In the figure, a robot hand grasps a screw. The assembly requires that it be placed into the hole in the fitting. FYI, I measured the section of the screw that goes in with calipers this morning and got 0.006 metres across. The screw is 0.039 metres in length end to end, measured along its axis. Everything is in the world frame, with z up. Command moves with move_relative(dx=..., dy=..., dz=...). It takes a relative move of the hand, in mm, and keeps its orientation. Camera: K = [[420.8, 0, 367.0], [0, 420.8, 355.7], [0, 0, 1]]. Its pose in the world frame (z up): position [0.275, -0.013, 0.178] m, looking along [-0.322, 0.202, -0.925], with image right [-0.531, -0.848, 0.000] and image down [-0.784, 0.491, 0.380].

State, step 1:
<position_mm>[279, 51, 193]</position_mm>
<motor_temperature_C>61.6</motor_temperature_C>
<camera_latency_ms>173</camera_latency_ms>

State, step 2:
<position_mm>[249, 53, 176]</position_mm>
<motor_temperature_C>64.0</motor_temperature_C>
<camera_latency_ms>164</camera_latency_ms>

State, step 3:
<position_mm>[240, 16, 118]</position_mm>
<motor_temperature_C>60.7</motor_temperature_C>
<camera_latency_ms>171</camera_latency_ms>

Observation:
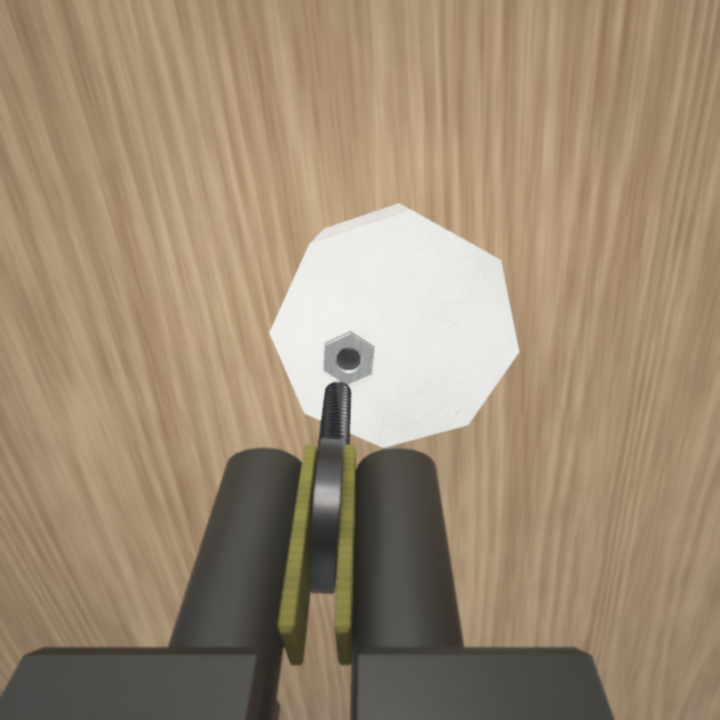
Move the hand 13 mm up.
move_relative(dx=0, dy=0, dz=13)

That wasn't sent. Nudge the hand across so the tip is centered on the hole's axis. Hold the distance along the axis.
move_relative(dx=-1, dy=-1, dz=0)

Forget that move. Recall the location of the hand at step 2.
[249, 53, 176]
